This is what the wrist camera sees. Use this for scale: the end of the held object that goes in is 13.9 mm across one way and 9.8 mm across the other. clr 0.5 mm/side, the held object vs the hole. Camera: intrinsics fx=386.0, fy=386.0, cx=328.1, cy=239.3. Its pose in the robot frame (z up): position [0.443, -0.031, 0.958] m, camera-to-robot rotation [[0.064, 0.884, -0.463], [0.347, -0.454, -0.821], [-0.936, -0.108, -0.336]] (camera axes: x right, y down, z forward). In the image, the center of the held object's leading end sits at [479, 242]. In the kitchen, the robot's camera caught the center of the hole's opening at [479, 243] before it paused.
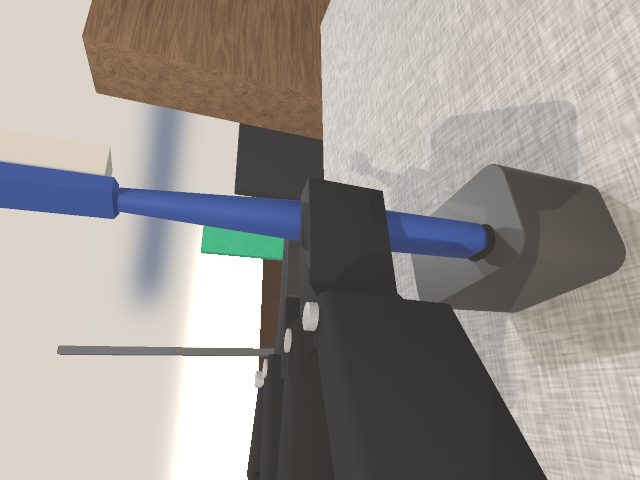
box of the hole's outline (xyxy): [464, 224, 495, 261]
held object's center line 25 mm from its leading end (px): [417, 234]
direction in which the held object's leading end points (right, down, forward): [0.91, 0.09, 0.39]
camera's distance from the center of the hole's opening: 13.8 cm
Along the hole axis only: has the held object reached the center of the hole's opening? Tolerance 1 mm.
yes
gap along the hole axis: 0.4 mm
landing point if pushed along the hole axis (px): [480, 242]
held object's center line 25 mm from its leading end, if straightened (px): [414, 233]
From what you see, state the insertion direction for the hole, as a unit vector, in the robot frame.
[0.00, 0.00, -1.00]
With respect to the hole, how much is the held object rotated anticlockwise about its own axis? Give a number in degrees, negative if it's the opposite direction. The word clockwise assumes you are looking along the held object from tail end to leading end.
+1.0
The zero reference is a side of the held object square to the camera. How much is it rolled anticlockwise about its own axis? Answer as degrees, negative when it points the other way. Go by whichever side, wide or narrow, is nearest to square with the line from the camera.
+32.6
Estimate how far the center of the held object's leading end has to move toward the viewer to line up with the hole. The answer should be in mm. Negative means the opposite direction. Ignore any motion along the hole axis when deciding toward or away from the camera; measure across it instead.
-0.4
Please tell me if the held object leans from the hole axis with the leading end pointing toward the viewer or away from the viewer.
away
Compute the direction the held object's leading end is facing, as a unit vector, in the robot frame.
[-0.04, -0.05, -1.00]
